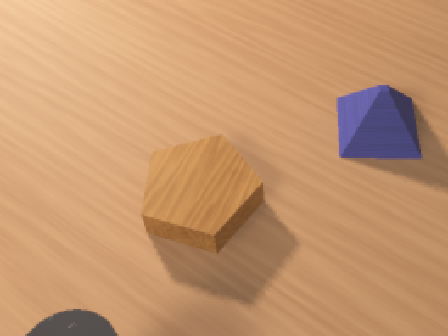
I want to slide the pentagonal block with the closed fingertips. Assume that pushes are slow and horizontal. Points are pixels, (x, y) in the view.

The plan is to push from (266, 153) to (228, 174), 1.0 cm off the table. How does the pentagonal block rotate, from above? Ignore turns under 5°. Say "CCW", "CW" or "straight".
straight
